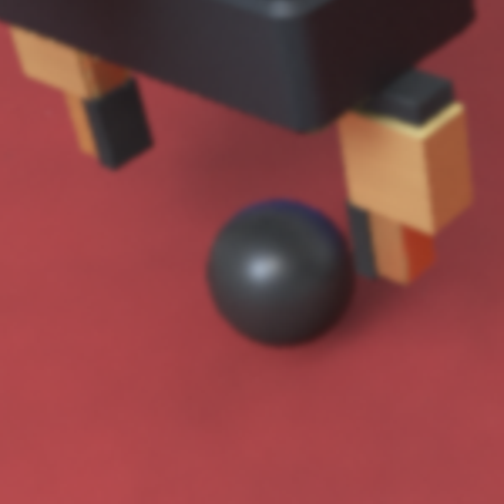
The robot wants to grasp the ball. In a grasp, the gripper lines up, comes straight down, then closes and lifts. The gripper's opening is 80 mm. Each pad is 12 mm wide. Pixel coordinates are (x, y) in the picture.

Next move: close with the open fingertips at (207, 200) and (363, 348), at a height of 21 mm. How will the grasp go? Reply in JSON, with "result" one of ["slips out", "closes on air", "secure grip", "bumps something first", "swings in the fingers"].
{"result": "secure grip"}
